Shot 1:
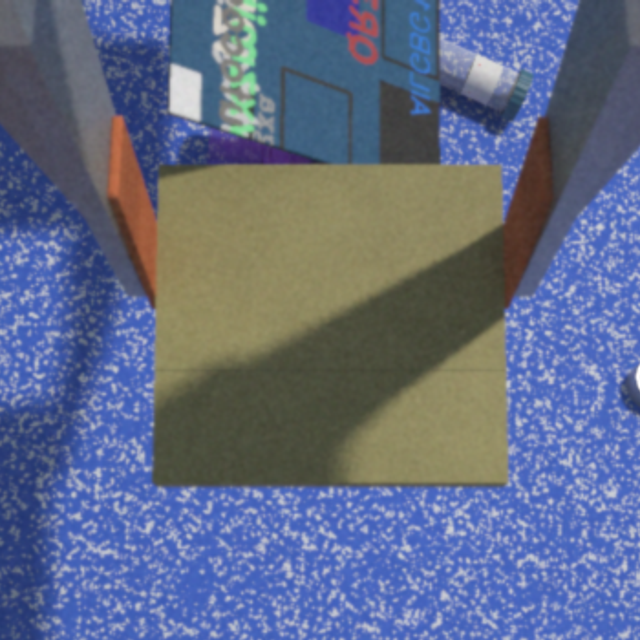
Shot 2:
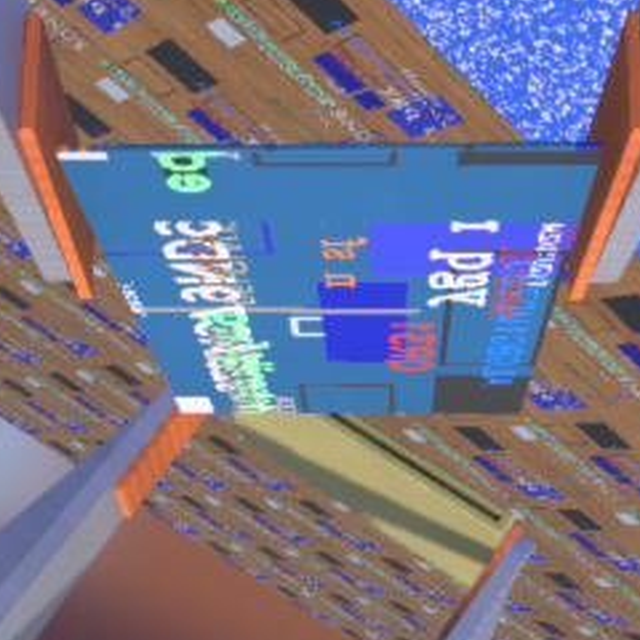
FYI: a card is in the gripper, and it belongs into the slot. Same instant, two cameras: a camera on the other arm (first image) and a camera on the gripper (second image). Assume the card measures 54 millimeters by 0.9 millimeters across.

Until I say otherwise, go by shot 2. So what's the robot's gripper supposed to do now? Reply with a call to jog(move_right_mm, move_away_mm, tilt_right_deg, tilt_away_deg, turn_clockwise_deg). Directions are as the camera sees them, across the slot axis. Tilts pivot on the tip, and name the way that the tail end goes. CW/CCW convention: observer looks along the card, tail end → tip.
jog(1.0, -2.6, 0, 0, 33)
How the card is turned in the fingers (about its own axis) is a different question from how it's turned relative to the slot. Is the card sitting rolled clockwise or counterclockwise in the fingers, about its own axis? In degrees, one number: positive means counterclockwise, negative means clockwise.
-1
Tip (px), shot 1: [315, 160]
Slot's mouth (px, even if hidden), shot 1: [330, 169]
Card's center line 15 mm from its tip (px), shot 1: [316, 77]
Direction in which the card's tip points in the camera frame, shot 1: [-0.01, 0.99, -0.11]
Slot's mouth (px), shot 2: [358, 429]
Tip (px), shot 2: [349, 410]
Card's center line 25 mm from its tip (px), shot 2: [344, 357]
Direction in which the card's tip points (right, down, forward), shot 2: [0.07, 0.13, 0.99]
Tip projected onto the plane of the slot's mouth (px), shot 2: [350, 414]
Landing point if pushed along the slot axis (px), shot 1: [315, 172]
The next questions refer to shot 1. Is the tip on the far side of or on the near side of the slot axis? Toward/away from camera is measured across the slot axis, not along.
Far side
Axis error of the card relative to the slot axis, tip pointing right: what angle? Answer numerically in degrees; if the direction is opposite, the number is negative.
0
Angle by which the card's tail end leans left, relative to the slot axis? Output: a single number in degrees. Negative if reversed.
0
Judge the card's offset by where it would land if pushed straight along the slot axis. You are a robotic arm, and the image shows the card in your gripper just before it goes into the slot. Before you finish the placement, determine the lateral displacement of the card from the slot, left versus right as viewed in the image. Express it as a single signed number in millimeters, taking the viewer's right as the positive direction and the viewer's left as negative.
-2 mm
